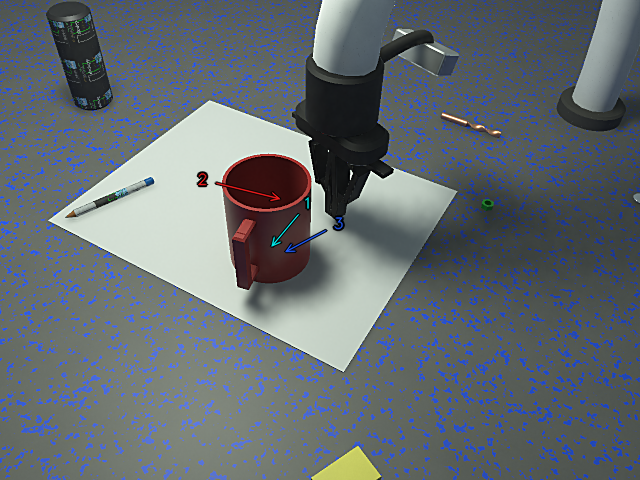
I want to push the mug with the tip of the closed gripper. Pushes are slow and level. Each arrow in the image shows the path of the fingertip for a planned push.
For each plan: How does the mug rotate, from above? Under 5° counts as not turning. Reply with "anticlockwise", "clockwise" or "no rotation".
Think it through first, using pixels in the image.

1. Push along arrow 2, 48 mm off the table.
Center of mass: (266, 228)
Path: (216, 183) to (279, 198)
Looking along the push, its line passes 42 mm left of the center of mass.
Pushing on the left turns it clockwise.
Answer: clockwise
